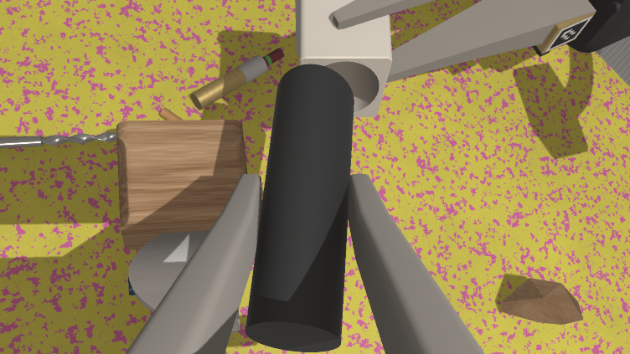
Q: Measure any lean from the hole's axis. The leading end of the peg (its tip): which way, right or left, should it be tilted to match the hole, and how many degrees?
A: Left, 4°
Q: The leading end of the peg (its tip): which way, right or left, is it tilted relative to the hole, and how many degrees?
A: Right, 4°
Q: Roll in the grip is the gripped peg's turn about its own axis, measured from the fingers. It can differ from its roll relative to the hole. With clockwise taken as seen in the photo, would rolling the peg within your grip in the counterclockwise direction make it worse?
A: Yes
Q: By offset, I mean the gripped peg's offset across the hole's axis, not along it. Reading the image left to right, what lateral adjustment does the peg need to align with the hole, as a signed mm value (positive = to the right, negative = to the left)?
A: +8.4 mm
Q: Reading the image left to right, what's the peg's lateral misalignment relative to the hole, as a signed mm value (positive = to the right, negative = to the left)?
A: -8.4 mm
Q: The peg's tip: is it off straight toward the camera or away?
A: Away, by 8°.
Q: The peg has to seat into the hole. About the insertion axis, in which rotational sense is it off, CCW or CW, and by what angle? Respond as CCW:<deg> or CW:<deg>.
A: CCW:7
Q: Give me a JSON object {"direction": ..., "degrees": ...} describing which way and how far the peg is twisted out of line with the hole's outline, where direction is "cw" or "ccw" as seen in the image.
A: {"direction": "ccw", "degrees": 7}
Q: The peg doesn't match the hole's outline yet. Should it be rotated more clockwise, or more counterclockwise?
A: It should be rotated more clockwise.
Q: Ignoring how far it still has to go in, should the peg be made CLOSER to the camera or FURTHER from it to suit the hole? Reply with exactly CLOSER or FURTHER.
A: FURTHER
